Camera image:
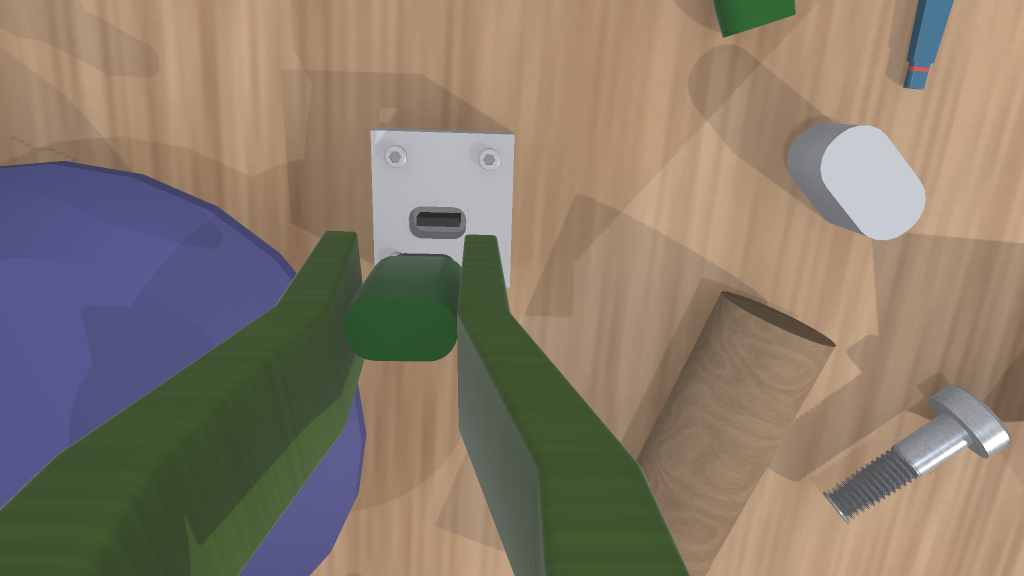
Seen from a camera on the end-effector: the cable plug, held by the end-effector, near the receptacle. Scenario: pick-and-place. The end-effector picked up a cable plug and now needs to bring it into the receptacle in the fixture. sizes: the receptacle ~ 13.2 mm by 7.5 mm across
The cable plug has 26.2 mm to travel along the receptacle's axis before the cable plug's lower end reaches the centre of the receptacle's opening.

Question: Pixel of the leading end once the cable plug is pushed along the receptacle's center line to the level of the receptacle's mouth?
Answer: x=435, y=241
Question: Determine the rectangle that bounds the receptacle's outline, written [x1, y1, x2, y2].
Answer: [408, 206, 466, 239]
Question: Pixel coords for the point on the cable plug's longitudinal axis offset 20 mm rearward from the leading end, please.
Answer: x=411, y=301
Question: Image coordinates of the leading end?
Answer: x=423, y=270
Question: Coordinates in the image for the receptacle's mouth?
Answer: x=437, y=222
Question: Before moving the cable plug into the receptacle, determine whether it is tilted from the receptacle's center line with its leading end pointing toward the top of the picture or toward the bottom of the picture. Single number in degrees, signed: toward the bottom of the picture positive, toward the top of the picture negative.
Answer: 0
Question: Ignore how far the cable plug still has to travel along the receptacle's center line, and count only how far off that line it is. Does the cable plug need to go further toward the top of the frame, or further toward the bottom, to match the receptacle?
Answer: Further toward the top
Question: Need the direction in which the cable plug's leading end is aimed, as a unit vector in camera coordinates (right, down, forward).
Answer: [-0.04, -0.28, 0.96]
